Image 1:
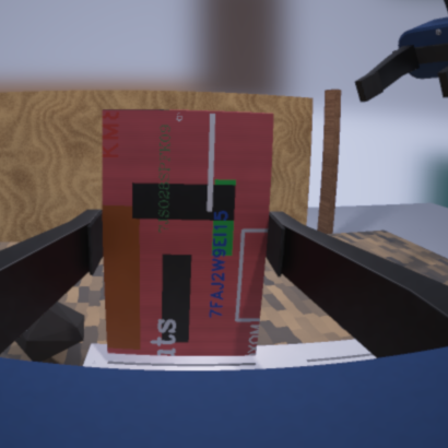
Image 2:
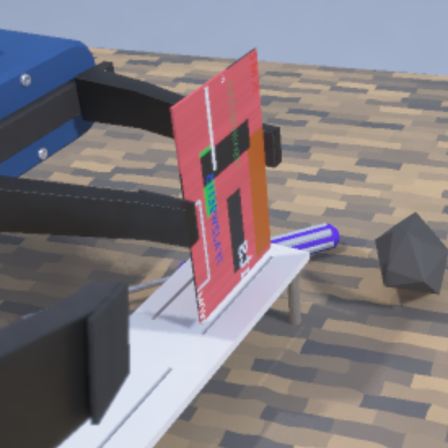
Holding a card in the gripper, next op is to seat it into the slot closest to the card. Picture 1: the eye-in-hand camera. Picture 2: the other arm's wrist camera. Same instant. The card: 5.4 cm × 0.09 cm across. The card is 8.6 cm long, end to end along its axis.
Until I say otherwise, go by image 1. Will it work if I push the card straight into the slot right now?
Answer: Yes. It's lined up and straight, so guide it straight in.
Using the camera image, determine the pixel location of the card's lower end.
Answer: (181, 355)
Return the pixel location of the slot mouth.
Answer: (182, 365)
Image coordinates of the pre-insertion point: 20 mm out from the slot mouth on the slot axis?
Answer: (183, 317)
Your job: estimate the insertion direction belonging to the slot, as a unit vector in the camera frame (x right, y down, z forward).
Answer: [-0.02, 0.99, 0.16]
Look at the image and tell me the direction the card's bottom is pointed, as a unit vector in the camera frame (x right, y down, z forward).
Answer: [-0.02, 0.99, 0.16]
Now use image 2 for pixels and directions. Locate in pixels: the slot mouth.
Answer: (238, 292)
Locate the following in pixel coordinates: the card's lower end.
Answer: (237, 283)
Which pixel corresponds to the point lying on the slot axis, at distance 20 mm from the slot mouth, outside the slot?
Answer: (234, 250)
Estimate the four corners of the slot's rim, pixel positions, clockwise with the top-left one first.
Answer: (269, 256), (273, 257), (204, 334), (200, 332)
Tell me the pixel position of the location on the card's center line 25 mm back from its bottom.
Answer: (232, 229)
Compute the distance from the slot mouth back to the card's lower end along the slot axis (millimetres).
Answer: 4.3
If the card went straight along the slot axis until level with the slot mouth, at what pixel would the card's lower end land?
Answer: (238, 292)
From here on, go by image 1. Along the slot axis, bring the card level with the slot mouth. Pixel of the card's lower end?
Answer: (181, 365)
